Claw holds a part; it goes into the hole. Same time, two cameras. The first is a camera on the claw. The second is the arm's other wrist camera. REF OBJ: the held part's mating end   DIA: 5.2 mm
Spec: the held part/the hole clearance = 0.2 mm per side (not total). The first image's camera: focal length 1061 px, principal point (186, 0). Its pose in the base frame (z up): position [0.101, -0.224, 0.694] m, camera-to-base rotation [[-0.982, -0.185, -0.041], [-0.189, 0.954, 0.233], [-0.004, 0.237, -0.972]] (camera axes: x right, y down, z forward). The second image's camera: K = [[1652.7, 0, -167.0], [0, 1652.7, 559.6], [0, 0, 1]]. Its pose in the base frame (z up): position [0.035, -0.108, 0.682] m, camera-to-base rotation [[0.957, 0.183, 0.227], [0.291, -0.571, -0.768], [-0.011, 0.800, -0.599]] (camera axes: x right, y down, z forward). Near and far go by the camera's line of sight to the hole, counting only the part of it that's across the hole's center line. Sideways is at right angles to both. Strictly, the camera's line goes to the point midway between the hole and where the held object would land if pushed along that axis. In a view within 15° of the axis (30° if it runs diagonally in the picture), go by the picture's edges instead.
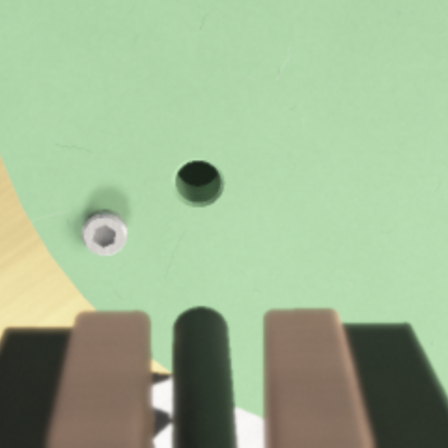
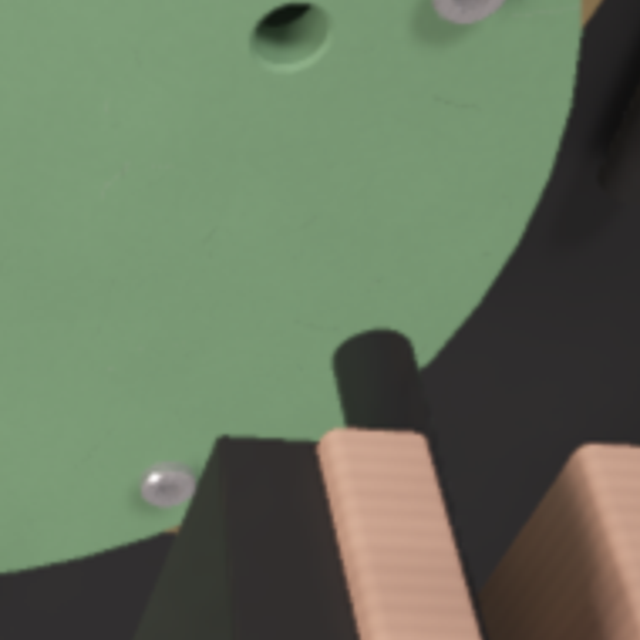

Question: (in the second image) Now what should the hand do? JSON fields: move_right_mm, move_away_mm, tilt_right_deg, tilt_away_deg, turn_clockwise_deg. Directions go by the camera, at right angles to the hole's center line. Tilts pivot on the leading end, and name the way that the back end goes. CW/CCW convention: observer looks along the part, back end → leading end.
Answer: {"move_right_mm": 0.0, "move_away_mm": -0.1, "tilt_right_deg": 1, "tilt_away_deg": 0, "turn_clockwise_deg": 0}
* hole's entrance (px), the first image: (198, 182)
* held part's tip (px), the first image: (200, 331)
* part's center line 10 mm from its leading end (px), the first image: (202, 396)
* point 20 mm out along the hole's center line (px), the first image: (199, 260)
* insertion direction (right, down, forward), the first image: [0.00, -0.24, 0.97]
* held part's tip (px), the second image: (372, 356)
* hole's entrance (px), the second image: (291, 37)
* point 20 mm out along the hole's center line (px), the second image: (335, 211)
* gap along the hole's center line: 33.9 mm
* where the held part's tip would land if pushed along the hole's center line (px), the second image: (291, 38)
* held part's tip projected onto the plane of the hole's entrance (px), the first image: (198, 182)
